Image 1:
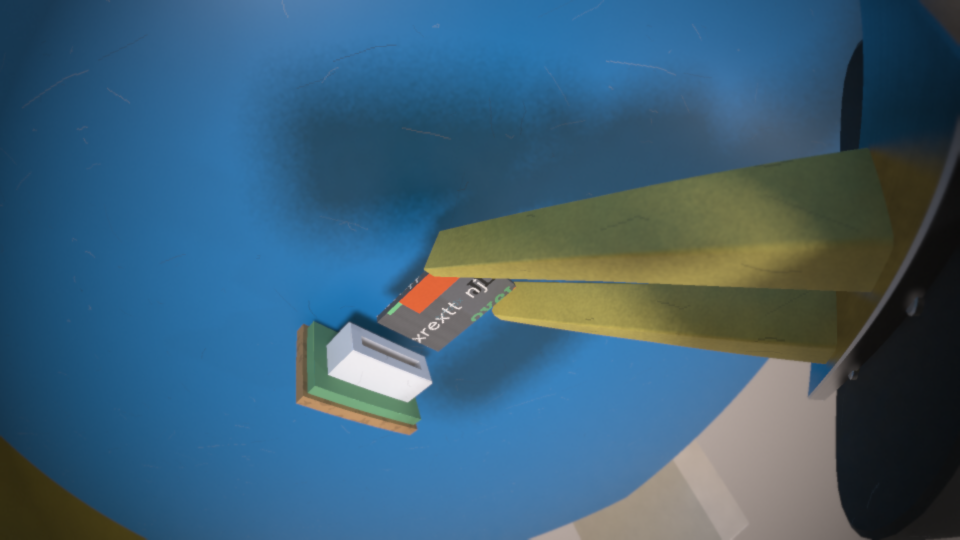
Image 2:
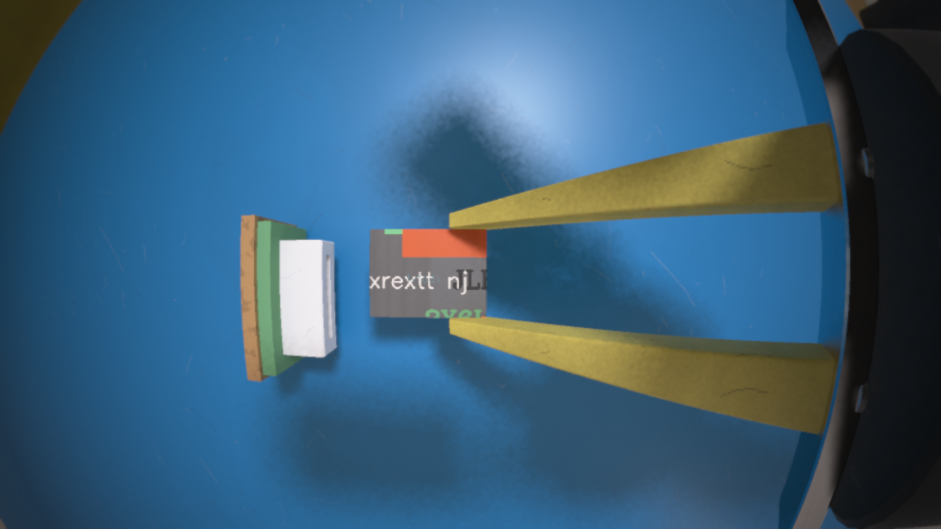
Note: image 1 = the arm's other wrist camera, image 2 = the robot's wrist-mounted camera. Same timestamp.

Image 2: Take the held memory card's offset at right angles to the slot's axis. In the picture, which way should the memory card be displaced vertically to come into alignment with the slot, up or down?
Down
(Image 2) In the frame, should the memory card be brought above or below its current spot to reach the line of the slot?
Below
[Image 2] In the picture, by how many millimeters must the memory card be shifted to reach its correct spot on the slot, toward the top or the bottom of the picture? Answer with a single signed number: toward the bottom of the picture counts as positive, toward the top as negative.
+7.2 mm
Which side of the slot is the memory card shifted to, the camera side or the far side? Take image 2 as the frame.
The camera side, 7.9 mm.
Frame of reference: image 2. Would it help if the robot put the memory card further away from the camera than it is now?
Yes
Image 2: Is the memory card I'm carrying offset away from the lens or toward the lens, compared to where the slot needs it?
It's offset toward the lens.
